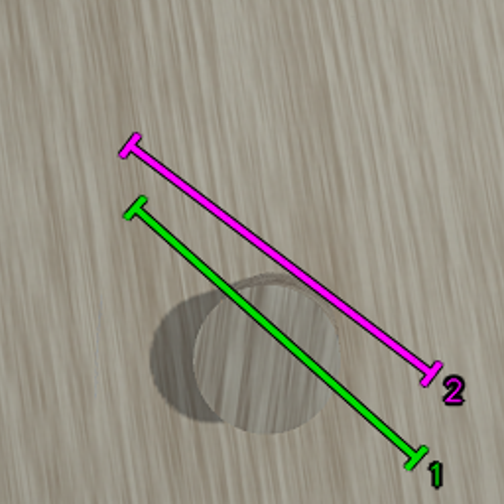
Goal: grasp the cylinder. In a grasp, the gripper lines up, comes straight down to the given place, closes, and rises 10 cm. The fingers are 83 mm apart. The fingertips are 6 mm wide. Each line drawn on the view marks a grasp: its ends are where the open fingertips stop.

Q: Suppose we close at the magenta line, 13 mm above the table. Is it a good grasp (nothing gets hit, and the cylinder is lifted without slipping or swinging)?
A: No
